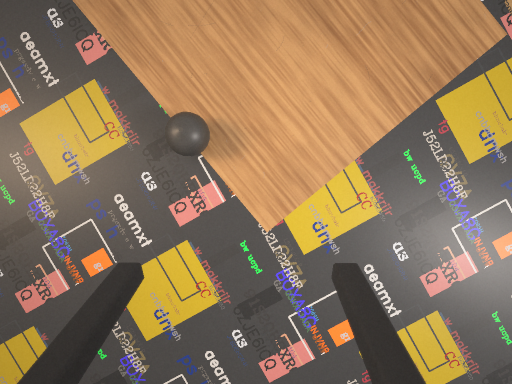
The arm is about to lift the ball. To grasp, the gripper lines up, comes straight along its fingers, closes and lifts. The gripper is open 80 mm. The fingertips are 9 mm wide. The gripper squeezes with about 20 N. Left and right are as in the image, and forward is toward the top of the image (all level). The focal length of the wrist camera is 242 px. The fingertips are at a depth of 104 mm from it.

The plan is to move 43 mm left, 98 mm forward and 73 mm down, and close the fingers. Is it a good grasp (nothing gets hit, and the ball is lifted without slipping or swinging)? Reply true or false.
false

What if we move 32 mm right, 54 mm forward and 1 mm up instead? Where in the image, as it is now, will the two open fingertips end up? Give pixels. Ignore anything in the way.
(217, 141) and (411, 139)

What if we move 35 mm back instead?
(146, 347) and (330, 348)

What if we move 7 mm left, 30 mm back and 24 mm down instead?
(154, 309) and (304, 310)

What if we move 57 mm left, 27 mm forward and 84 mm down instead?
(122, 195) and (225, 195)
